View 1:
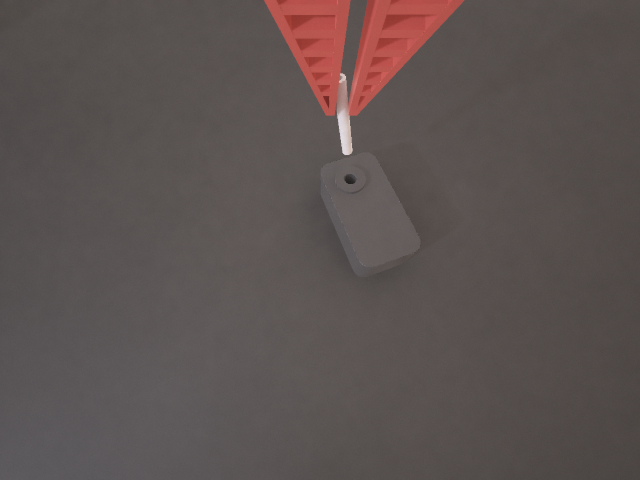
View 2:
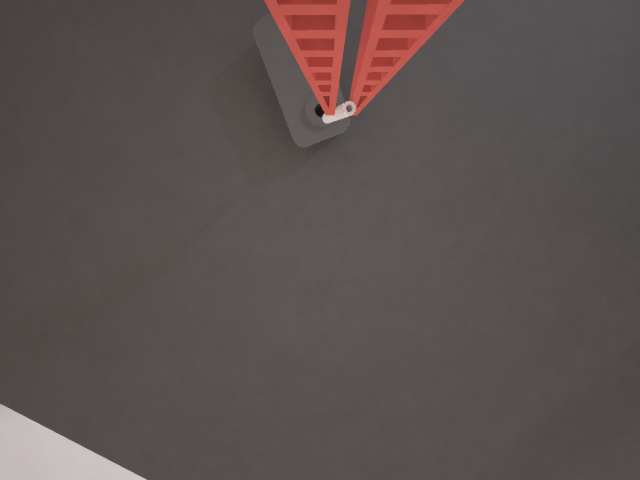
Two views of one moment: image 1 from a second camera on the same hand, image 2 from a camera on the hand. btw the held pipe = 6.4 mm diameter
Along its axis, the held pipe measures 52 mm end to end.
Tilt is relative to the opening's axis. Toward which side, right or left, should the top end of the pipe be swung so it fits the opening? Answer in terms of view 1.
right
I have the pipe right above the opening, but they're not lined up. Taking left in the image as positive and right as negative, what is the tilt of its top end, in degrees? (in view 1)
10°
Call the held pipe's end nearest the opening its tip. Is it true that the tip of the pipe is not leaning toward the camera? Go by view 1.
Yes
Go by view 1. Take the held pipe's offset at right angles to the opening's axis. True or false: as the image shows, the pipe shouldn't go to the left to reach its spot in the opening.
True
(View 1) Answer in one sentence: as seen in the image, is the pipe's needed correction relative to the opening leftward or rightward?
Its needed correction is rightward.
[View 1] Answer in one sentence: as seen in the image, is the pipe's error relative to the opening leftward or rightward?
Its error is leftward.
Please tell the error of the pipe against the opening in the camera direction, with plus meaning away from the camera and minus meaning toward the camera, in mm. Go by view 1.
+5.8 mm
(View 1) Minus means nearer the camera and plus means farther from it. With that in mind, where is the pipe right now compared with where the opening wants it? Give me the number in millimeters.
+5.8 mm
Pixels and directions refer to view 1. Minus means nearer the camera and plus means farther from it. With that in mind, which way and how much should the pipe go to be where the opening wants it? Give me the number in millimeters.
-5.8 mm
